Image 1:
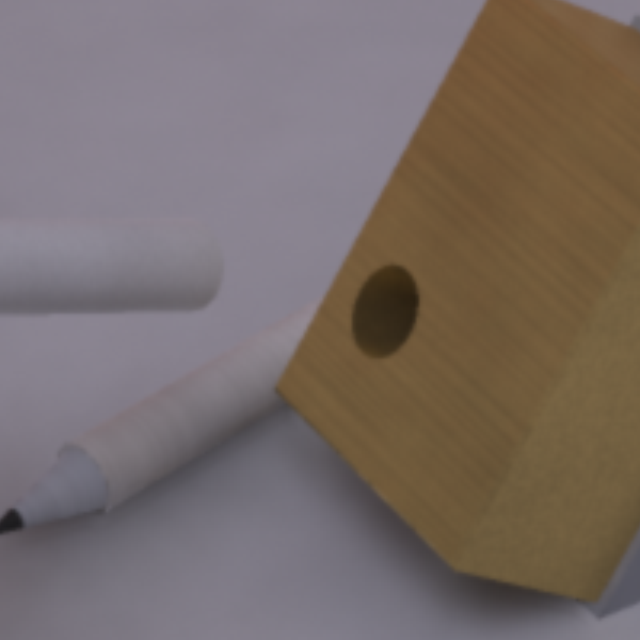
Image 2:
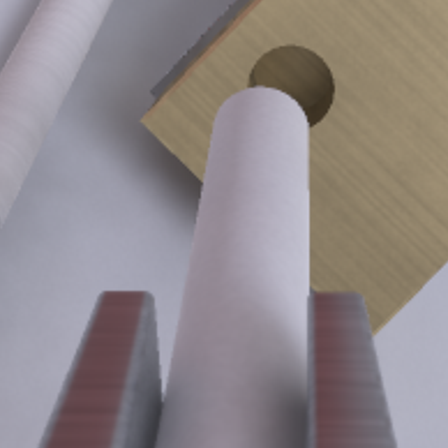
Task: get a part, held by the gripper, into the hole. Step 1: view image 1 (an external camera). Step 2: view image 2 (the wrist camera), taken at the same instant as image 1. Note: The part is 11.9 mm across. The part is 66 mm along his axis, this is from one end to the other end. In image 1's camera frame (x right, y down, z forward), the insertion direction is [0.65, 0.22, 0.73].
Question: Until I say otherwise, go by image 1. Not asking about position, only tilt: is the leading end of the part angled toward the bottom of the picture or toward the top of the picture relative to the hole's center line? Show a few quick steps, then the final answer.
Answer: Leading end at (191, 265)
30 mm back along its center line: (12, 267)
If it were straight, that would be at (6, 211)
The difference has a component of 51.6 px toward the bottom of the picture
At about 8.04 px/mm, that's 51.6 / 8.04 = 6.4 mm
Its tail end leans asin(6.4 / 30) = 12° that way, so its leading end points toward the top of the picture
So: Up

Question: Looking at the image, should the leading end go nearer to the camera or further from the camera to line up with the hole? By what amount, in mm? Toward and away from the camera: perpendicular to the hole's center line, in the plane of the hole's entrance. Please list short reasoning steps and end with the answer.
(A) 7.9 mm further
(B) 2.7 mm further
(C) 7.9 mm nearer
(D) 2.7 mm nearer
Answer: Leading end at (191, 265), hole at (385, 311)
Gap along the axis ≈ 31.6 mm
Pushed straight in, it lands at (369, 317)
Its miss has a component of 13.0 px further from the camera
Scale that way ≈ 4.8 px/mm
Offset = 13.0 / 4.8 = 2.7 mm
So: D

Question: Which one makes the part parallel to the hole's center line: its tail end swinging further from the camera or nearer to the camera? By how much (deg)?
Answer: Further, 6 degrees

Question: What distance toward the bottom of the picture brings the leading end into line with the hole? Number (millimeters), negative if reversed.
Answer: -1.3

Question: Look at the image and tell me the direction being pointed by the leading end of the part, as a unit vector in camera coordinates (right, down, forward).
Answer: [0.61, -0.01, 0.79]

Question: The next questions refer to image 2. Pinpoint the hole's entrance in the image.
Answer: (290, 88)

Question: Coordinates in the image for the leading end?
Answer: (260, 131)

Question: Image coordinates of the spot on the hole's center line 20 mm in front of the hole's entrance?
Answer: (287, 113)

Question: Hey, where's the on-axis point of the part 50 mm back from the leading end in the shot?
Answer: (237, 395)

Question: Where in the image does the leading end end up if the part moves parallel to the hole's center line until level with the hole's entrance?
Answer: (271, 88)
